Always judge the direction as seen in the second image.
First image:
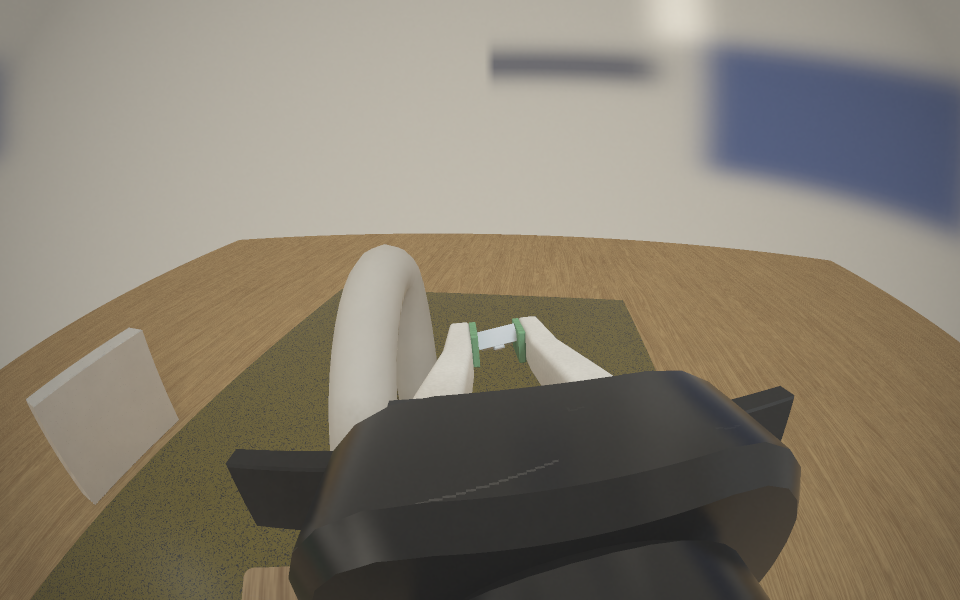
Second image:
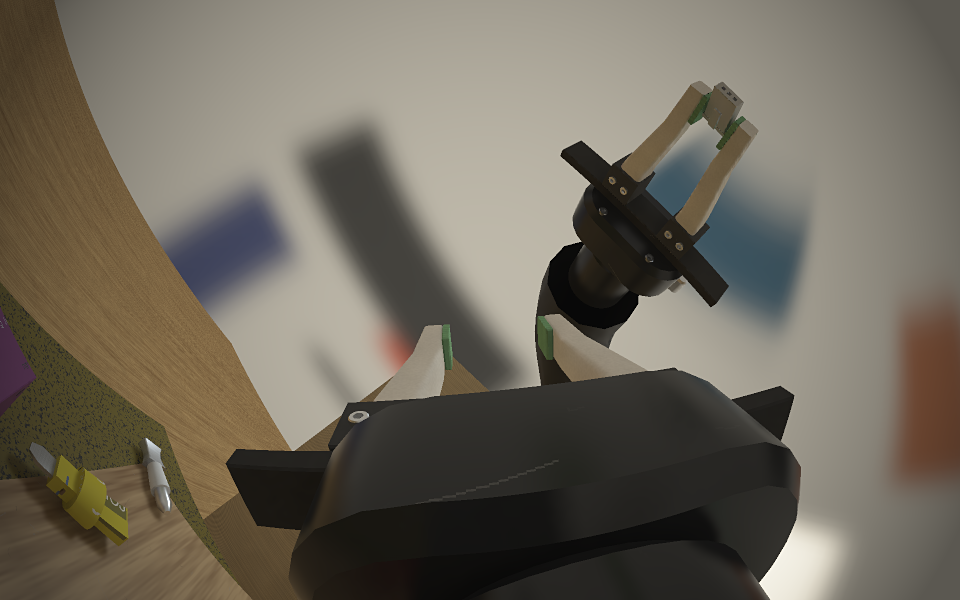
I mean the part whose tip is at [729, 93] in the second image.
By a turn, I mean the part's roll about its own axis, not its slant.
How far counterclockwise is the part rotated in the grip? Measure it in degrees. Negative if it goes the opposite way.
-9
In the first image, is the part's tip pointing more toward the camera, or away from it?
Away
